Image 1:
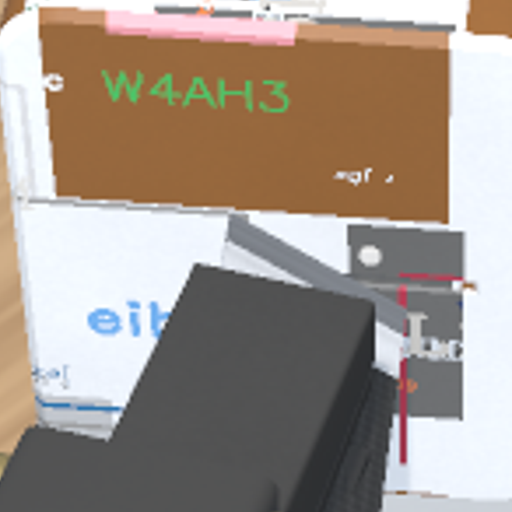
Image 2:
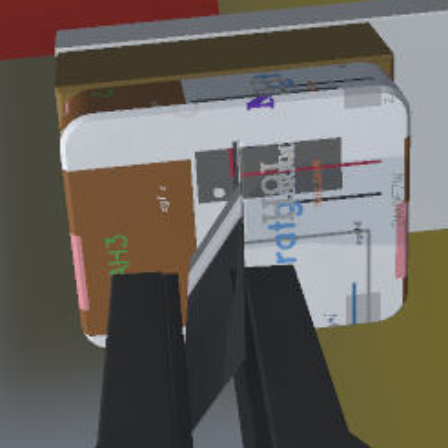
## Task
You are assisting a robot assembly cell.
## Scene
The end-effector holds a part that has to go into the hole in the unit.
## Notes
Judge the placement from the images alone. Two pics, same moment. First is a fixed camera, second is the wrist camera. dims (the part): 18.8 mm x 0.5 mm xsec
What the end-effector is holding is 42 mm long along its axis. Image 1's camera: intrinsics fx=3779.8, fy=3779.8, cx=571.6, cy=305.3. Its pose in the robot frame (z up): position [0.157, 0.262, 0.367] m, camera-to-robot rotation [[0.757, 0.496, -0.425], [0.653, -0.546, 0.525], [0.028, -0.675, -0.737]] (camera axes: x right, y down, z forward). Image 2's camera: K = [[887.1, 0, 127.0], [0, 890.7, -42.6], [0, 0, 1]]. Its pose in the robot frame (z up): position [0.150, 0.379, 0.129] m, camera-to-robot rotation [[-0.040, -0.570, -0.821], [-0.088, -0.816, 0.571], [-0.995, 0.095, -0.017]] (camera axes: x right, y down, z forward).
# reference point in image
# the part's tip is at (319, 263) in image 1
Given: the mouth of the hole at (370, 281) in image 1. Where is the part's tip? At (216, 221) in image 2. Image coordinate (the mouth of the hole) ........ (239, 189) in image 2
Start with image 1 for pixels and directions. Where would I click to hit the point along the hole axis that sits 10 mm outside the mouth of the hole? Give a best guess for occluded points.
(359, 361)
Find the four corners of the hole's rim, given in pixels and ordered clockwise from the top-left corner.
(266, 270), (475, 284), (475, 292), (266, 278)
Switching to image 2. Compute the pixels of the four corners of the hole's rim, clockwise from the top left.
(233, 142), (239, 141), (244, 235), (238, 235)
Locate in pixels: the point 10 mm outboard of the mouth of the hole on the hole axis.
(249, 222)
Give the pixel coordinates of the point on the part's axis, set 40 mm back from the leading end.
(211, 393)
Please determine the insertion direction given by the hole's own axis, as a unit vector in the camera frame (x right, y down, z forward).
[-0.05, -0.31, 0.95]
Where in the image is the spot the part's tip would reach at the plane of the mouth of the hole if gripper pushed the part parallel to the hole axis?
(213, 213)
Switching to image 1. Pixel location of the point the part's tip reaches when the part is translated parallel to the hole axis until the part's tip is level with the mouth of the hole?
(322, 242)
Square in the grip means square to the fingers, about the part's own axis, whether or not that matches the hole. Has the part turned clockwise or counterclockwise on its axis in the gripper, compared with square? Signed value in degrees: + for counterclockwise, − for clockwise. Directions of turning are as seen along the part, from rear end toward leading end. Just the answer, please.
-30.5
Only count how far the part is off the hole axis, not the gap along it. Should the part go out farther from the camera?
Yes
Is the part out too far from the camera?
No
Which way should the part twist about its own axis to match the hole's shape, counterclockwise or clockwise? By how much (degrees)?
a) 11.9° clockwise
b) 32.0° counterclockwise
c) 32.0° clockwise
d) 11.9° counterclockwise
b
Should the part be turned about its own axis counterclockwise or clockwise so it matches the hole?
Counterclockwise
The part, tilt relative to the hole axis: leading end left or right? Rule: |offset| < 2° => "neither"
neither
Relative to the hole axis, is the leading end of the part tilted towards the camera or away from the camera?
Away
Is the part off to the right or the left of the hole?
It's off to the left.
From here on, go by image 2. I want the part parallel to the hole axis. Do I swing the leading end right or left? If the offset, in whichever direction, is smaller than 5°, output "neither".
Left
